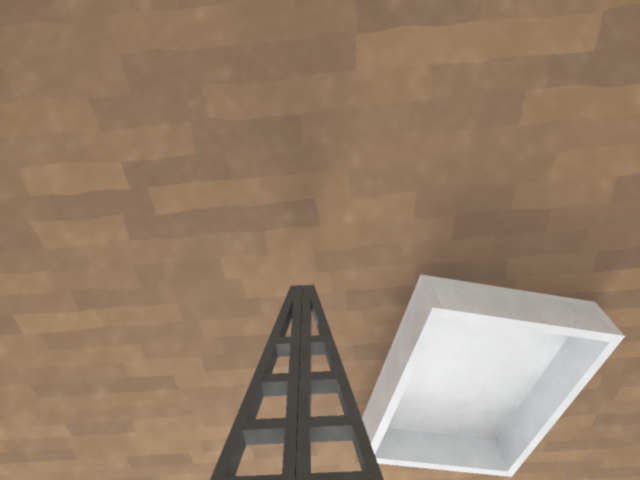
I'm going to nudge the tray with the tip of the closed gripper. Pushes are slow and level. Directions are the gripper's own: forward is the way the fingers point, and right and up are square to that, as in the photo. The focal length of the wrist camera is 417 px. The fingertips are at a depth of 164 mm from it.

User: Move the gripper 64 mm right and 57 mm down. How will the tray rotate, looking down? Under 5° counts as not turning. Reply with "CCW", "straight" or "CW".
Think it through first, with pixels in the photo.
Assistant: The push goes from [302, 290] to [450, 380].
In the photo, it goes mostly right.
The center of mass is at [468, 380]. Projected to the push's height, it's at [472, 389].
The push's line passes through the center of mass.
Pushing right, through the center of mass, slides it with almost no turn.
Answer: straight

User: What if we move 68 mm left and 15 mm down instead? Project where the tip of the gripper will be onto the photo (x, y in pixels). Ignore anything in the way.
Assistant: [141, 327]

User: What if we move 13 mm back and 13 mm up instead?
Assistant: [299, 285]
